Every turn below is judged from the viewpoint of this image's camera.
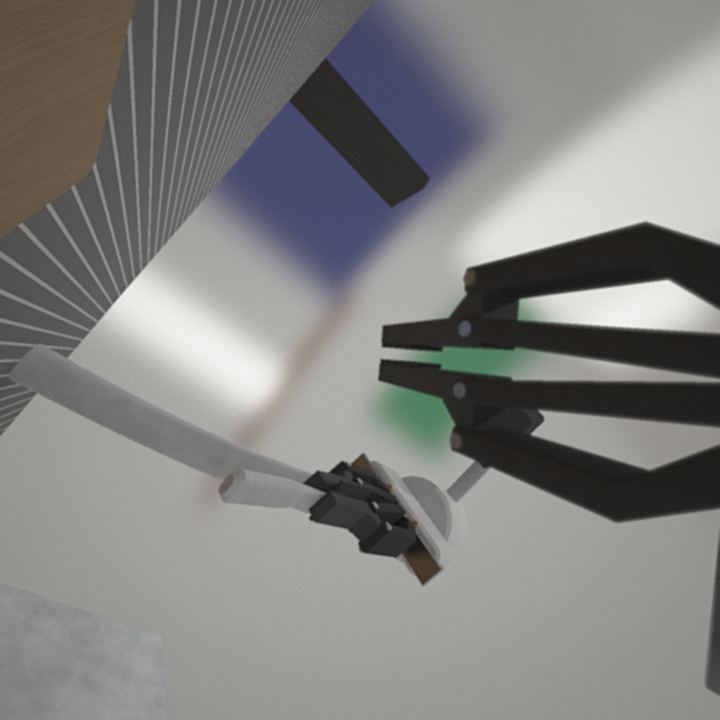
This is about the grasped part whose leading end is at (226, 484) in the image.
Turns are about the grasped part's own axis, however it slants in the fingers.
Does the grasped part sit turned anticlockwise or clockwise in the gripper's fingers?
Anticlockwise
